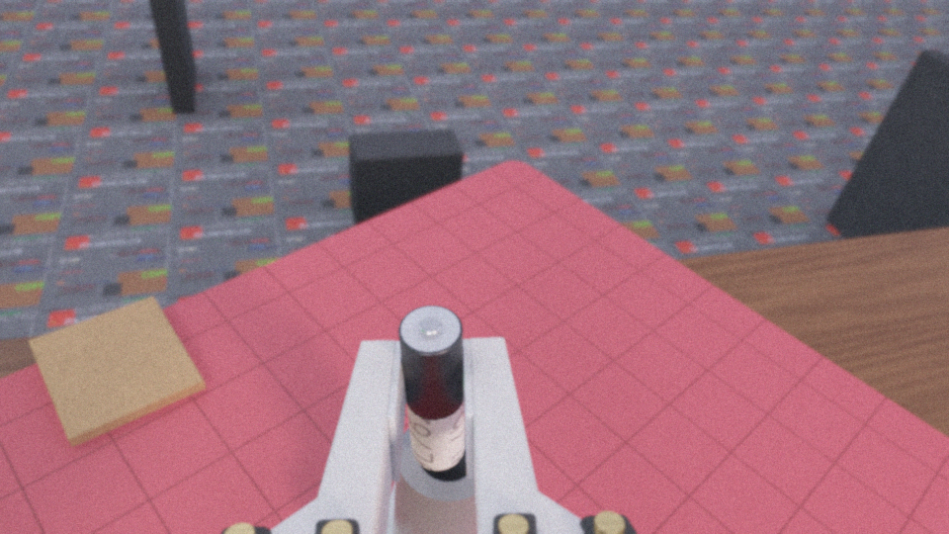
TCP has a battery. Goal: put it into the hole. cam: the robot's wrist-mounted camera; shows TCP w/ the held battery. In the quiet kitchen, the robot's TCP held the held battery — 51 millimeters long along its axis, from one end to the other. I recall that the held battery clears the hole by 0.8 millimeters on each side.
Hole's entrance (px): [447, 455]
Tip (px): [438, 447]
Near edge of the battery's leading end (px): [435, 470]
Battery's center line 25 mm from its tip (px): [434, 394]
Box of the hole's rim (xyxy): [419, 431, 475, 479]
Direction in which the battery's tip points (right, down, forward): [0.00, 0.70, 0.71]
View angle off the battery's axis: 30 degrees
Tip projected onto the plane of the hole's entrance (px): [435, 465]

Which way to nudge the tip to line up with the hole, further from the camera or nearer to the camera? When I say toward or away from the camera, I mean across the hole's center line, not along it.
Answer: Further

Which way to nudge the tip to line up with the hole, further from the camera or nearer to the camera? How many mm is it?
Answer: 4 mm further

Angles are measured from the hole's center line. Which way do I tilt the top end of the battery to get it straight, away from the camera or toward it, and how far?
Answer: Away from the camera, 4 degrees

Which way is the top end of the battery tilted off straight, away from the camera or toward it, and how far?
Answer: Toward the camera, 4 degrees
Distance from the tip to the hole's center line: 5 mm
